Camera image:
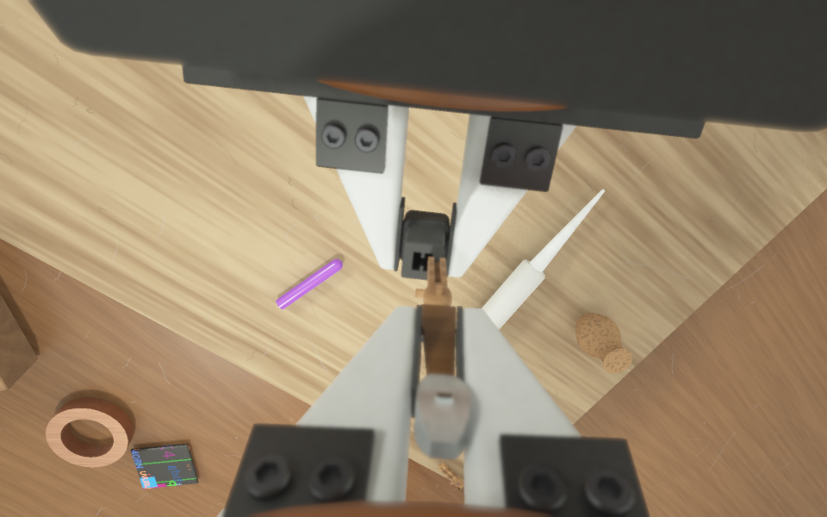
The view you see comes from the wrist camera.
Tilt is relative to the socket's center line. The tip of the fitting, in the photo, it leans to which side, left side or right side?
left
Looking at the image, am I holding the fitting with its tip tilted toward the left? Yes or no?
Yes
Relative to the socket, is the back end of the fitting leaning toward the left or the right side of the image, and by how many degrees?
Toward the right side, 1.8 degrees
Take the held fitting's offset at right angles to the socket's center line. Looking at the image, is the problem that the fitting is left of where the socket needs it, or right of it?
It's right of it.
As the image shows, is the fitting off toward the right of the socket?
Yes
